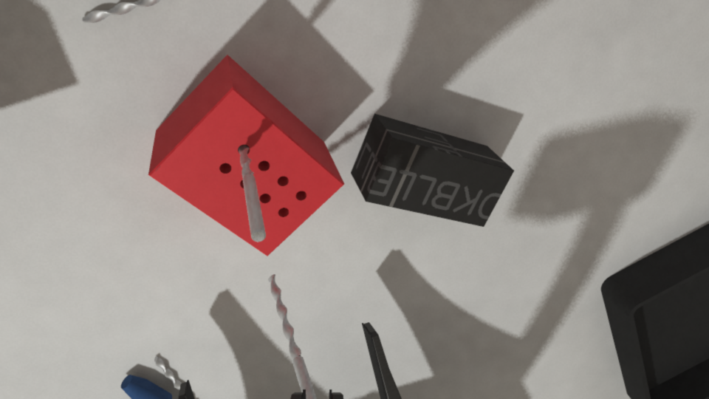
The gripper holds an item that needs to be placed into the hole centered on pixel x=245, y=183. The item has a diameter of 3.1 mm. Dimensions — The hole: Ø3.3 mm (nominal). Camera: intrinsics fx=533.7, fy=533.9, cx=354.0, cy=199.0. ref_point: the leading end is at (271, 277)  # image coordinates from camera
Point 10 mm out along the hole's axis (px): (248, 201)
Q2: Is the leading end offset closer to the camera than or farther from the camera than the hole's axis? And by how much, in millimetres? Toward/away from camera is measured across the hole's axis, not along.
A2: 30.8 mm farther
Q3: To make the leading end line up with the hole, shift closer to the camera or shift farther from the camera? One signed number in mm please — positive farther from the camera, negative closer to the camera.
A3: -30.8
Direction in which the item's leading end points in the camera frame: [-0.33, -0.58, 0.75]
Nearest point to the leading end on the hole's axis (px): (247, 192)
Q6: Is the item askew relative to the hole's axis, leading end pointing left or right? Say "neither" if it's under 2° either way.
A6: Left
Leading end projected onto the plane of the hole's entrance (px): (269, 266)
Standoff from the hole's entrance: 5.3 mm
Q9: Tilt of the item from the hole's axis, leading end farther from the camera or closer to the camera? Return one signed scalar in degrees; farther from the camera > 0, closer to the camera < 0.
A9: -7
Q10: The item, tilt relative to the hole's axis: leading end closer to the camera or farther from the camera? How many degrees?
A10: 7° closer
